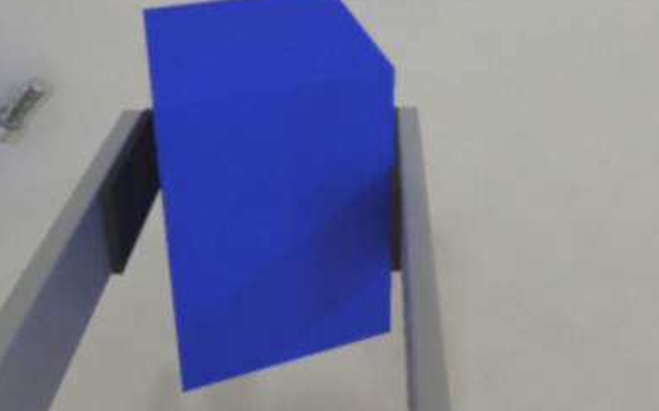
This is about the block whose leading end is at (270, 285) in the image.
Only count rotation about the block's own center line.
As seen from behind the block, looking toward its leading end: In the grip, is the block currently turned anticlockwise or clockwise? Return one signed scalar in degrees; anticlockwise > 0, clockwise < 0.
19
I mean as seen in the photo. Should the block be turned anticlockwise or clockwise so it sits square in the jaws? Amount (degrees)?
19 degrees clockwise
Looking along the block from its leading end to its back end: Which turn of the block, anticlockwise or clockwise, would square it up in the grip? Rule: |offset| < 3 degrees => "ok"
anticlockwise
